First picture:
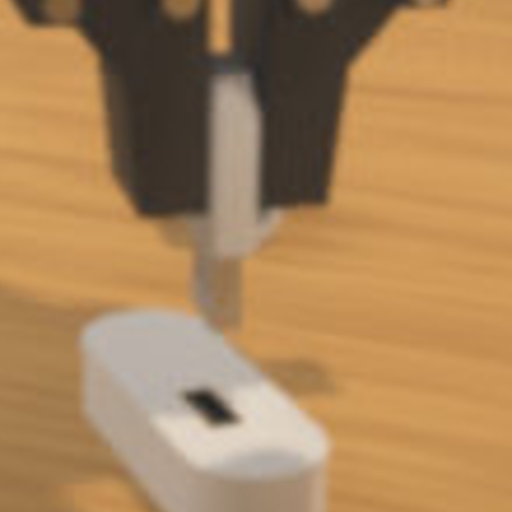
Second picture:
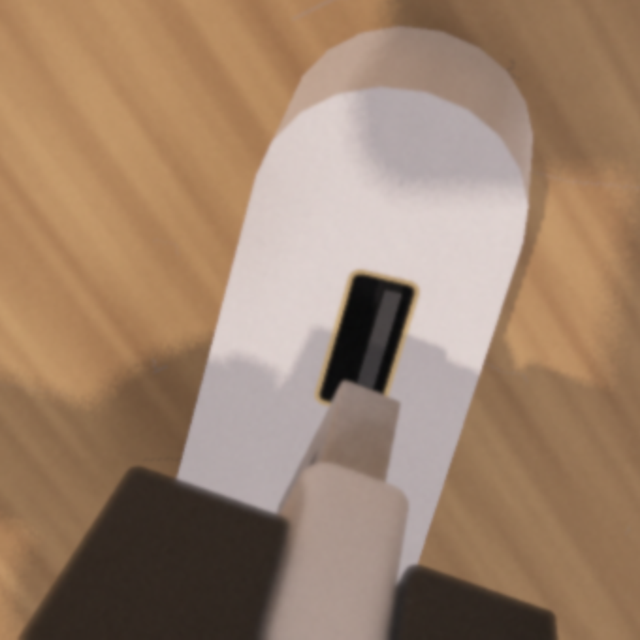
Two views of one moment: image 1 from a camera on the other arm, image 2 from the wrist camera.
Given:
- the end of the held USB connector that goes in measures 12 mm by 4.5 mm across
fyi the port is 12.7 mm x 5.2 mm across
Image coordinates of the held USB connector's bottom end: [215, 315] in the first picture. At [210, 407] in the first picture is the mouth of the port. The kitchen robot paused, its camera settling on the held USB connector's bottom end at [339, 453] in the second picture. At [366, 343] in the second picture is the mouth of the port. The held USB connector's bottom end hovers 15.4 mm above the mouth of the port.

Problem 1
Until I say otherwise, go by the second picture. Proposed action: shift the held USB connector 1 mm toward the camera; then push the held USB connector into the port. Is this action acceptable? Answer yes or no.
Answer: No. That move goes the wrong way. Turn the held USB connector 9 degrees counterclockwise, as seen from its back end. Shift the held USB connector 1 mm away from the camera. Then guide it straight in.
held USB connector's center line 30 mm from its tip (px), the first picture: [219, 113]
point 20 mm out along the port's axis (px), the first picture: [213, 283]
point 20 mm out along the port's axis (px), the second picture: [326, 508]
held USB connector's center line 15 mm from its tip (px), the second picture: [301, 608]
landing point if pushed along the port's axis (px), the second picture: [369, 332]
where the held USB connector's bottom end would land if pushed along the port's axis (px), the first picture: [214, 410]
